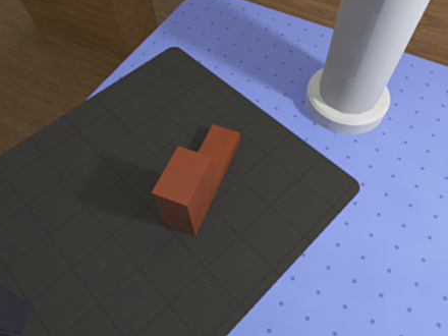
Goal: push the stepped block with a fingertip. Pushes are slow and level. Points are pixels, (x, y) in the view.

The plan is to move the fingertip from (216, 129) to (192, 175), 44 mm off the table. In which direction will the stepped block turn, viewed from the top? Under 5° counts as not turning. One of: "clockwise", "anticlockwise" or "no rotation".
no rotation
